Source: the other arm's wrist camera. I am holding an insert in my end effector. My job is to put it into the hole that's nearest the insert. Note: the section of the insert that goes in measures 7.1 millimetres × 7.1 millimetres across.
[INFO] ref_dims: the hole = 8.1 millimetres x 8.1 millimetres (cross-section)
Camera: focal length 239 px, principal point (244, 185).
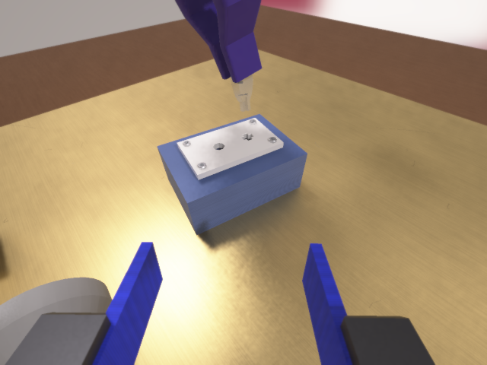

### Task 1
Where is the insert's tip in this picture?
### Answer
(245, 109)
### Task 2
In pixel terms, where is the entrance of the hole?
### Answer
(247, 136)
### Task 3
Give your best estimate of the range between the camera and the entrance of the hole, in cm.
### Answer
17.8 cm
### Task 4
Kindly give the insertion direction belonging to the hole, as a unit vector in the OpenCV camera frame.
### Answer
[0.01, 0.69, 0.73]
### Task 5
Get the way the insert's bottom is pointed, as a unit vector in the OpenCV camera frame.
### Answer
[0.12, 0.81, 0.57]
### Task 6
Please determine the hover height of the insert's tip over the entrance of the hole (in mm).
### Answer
21.9
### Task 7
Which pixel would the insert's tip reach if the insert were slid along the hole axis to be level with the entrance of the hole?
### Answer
(245, 137)
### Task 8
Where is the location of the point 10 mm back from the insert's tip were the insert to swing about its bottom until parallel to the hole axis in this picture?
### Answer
(245, 95)
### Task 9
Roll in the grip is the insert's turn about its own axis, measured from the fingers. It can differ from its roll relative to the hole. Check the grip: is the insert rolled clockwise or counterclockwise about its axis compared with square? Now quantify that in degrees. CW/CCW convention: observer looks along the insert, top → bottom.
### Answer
Unclear from this view: probably between 14° clockwise and 27° counterclockwise. A closer look or another angle would help.
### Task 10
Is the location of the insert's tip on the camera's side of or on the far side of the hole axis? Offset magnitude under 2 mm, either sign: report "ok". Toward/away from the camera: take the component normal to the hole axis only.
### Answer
ok
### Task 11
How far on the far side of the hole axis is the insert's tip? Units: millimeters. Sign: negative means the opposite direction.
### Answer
-1.0
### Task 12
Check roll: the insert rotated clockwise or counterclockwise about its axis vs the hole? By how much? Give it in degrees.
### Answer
Can't tell exactly from this view: probably between 11° counterclockwise and 52° counterclockwise. A closer look or another angle would help.
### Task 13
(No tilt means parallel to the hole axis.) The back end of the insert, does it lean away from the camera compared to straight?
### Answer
Yes
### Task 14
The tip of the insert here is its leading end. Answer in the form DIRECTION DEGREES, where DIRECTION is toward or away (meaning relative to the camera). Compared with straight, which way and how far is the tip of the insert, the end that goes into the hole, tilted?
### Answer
toward 11
